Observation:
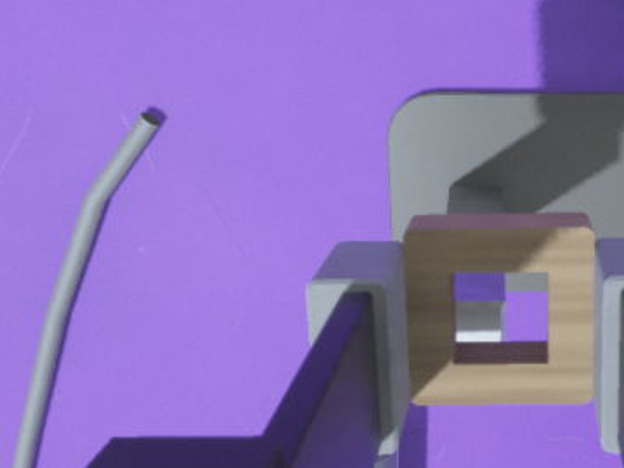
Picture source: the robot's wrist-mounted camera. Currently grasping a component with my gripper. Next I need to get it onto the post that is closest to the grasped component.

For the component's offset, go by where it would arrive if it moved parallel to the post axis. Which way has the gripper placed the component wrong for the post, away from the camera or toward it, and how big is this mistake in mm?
Toward the camera, 10.7 mm.
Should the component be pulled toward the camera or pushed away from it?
pushed
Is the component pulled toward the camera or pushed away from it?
pulled
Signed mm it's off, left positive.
-4.7 mm
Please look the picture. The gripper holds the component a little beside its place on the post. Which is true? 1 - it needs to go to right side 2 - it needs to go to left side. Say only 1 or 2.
2
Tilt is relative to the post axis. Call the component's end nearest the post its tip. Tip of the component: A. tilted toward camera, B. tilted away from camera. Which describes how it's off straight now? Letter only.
B
